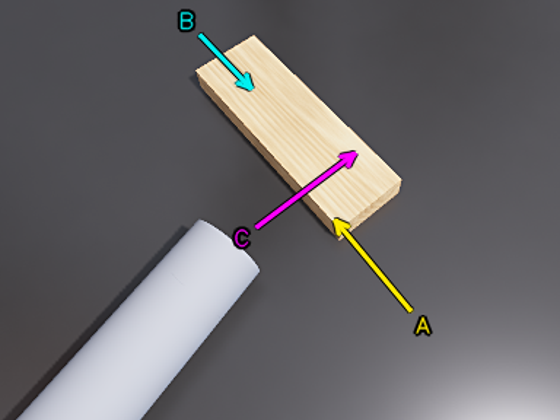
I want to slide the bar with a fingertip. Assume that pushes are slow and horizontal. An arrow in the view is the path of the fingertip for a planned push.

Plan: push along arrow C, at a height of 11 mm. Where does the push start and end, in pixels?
From (257, 226) to (353, 154)

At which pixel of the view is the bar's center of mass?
(292, 129)

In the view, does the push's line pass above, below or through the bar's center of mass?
Below it

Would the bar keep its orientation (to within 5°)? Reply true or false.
false
